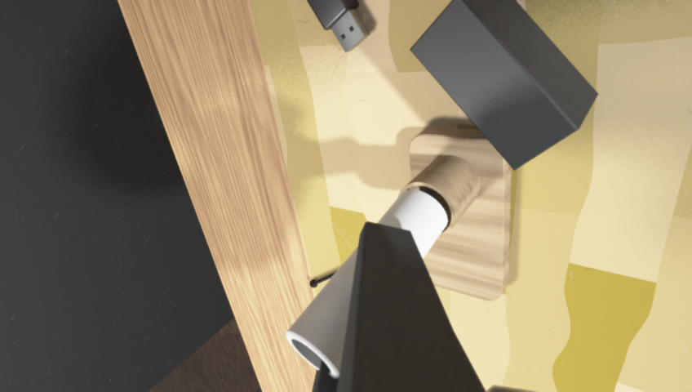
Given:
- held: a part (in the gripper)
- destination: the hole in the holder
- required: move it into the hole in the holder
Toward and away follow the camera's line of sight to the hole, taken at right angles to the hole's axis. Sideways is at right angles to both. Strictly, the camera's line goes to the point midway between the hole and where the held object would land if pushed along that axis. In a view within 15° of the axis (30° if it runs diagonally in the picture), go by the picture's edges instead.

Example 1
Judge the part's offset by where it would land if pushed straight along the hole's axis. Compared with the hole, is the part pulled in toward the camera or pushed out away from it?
Pulled in
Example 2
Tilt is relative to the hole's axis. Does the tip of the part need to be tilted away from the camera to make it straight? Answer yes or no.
yes
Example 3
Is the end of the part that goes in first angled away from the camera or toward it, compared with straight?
toward
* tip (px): (422, 210)
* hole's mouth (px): (424, 210)
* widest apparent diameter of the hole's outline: 57 px
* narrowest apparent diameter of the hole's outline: 43 px
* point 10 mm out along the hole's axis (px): (412, 224)
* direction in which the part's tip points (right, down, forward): [0.59, -0.63, 0.50]
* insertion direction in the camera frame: [0.57, -0.44, 0.69]
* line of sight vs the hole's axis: 39.5 deg
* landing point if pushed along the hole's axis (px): (435, 196)
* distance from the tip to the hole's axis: 8.1 mm
